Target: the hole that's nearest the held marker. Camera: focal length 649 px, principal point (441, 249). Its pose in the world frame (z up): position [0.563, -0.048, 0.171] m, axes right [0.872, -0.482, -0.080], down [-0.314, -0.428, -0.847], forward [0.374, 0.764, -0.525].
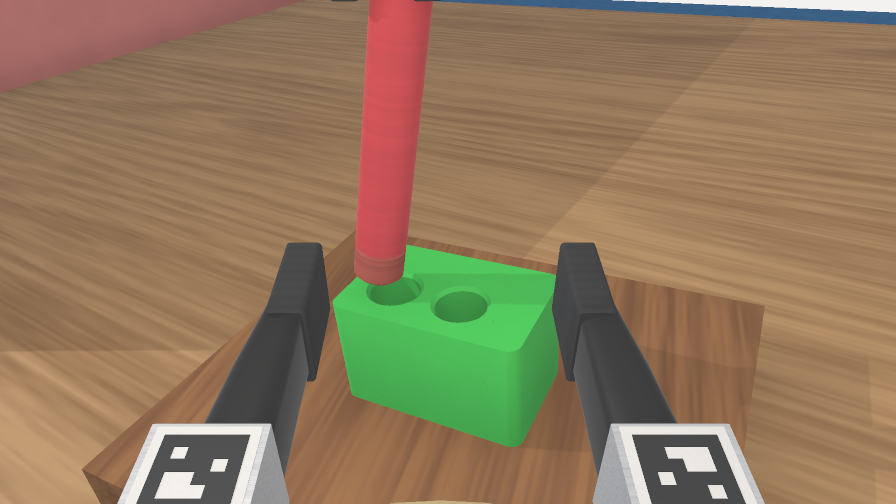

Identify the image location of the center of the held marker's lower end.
(378, 272)

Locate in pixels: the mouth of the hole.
(395, 288)

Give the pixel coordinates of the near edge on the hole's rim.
(397, 302)

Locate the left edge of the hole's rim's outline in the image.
(369, 292)

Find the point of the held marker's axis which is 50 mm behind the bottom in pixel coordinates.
(391, 113)

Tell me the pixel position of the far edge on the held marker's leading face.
(377, 260)

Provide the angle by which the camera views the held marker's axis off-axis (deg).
54°

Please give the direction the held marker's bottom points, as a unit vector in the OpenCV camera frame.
[-0.12, 0.83, 0.54]

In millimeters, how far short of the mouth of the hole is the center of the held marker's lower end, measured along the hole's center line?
5.3 mm

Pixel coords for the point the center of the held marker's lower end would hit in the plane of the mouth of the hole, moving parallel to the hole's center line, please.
(380, 287)

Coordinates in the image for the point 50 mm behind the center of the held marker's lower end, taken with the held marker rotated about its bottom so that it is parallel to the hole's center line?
(353, 111)

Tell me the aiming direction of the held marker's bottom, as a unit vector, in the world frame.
[-0.16, 0.12, -0.98]

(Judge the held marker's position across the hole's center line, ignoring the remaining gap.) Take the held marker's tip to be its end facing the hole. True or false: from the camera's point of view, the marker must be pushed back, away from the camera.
False

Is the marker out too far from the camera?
Yes

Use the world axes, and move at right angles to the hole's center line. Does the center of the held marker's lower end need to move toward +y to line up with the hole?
no

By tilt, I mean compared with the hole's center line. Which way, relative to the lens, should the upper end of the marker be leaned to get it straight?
Away from the lens

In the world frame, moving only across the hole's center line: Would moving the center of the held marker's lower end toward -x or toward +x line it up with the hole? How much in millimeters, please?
+x, 3.3 mm

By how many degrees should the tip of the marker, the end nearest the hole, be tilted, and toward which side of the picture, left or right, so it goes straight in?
11° to the right

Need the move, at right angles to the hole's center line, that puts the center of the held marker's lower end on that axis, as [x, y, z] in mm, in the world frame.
[3.3, -3.0, 0.0]

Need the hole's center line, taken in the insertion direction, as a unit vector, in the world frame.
[0.00, 0.00, -1.00]

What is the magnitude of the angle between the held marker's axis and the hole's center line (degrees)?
12°
